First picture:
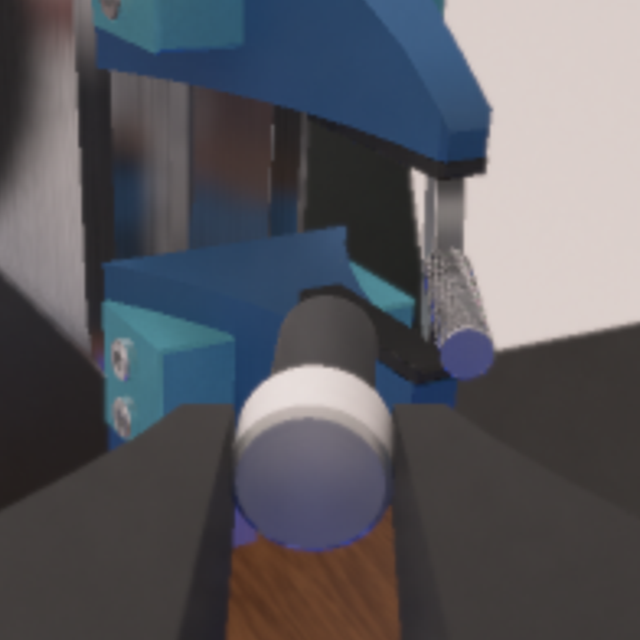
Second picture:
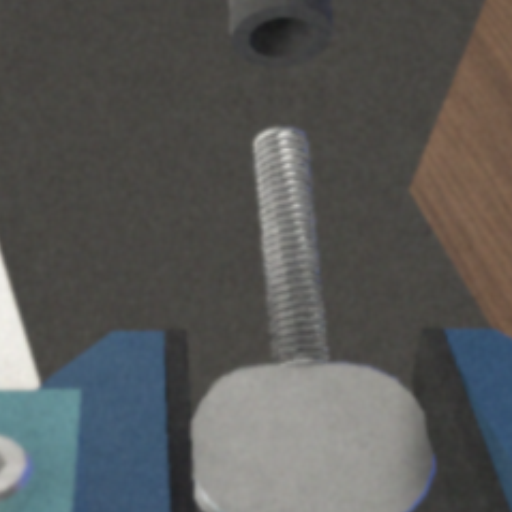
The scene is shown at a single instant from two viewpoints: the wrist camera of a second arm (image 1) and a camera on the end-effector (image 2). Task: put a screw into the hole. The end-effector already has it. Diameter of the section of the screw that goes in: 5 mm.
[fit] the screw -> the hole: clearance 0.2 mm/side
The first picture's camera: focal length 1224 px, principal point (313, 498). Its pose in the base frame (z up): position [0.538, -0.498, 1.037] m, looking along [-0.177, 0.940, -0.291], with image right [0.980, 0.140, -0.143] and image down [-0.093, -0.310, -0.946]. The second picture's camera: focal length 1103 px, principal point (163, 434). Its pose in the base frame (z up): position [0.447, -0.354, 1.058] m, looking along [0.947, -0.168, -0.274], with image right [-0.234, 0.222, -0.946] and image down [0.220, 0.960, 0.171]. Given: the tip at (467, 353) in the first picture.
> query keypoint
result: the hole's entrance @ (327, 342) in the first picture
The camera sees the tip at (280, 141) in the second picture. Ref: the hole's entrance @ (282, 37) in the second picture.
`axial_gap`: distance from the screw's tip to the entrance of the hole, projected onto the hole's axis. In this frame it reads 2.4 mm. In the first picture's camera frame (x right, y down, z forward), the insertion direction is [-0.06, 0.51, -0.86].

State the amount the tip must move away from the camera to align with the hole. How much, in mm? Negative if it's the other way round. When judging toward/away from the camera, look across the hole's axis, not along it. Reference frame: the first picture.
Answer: -2.2
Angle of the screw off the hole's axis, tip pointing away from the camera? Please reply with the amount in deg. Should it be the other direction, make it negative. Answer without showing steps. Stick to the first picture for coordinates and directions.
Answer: -1
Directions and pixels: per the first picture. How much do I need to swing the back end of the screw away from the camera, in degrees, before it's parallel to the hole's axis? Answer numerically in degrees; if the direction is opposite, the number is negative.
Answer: -1
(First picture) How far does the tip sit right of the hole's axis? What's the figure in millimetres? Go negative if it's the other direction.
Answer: +11.8
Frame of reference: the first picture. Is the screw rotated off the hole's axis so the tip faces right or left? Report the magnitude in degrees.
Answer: right, 2 degrees
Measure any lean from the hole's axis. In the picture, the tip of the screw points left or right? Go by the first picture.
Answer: right
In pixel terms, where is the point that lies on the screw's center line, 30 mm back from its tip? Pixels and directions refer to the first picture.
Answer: (441, 246)
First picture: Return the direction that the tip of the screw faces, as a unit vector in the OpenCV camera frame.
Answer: [-0.02, 0.49, -0.87]
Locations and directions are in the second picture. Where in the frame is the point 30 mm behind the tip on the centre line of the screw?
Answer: (309, 458)
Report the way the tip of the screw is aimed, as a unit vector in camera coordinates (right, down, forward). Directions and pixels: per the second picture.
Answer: [-0.05, -0.95, 0.31]
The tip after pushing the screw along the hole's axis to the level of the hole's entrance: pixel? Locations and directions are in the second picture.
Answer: (279, 118)
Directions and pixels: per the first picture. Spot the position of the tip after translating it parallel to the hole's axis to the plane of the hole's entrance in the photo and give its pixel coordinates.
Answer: (468, 365)
